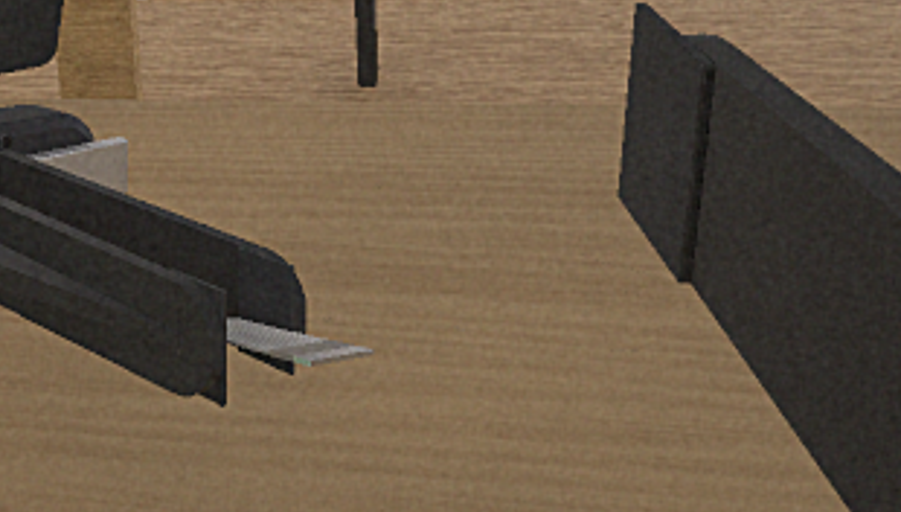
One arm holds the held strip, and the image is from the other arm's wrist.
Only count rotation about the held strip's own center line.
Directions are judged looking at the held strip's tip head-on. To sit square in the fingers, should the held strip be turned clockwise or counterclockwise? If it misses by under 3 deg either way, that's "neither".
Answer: Counterclockwise
